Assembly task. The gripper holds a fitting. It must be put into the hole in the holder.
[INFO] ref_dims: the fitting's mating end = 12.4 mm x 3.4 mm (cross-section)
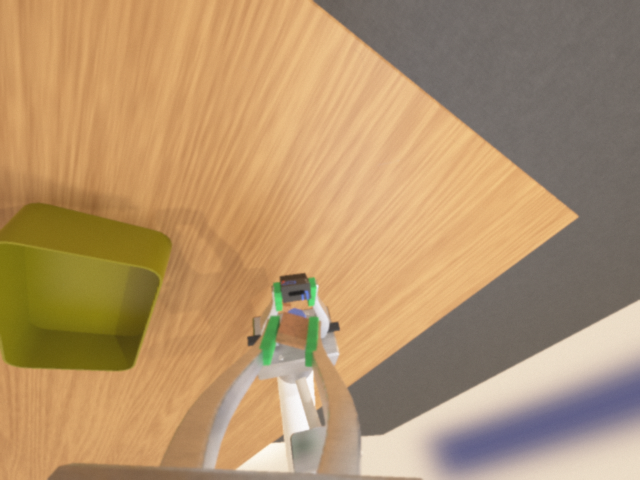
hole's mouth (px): (296, 293)
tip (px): (297, 310)
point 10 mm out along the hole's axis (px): (298, 298)
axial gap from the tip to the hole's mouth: 28 mm
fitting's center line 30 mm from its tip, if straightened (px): (304, 334)
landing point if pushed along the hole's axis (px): (293, 293)
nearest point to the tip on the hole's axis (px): (301, 309)
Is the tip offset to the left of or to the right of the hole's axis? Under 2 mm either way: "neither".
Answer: left
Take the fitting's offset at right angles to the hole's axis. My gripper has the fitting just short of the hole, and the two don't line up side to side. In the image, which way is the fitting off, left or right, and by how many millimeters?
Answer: Left, 3 mm
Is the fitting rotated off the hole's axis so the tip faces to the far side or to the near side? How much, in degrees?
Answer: near side, 0.4 degrees
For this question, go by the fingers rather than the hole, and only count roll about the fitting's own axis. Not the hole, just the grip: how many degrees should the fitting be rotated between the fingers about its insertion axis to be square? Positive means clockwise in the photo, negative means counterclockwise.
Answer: -15.6°
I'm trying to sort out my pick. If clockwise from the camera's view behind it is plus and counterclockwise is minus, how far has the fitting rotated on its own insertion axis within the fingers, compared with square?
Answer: 15.6°
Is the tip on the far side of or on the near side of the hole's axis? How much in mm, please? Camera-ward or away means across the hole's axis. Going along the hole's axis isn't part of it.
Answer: near side, 1 mm
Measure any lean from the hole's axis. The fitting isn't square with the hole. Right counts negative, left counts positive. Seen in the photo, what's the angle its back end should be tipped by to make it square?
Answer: -14.0°
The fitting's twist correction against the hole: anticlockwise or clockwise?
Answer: The twist correction is anticlockwise.
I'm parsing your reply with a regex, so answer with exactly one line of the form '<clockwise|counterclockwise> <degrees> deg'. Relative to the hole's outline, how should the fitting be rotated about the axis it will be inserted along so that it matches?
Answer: counterclockwise 20.1 deg
